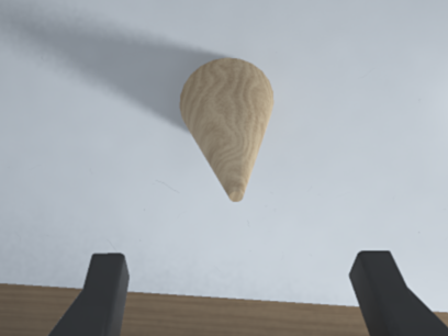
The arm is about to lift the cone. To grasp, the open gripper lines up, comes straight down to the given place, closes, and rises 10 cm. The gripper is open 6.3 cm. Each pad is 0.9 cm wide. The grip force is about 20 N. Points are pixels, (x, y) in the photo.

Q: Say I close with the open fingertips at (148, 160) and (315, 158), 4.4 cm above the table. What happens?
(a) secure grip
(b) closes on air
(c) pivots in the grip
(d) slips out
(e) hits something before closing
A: a
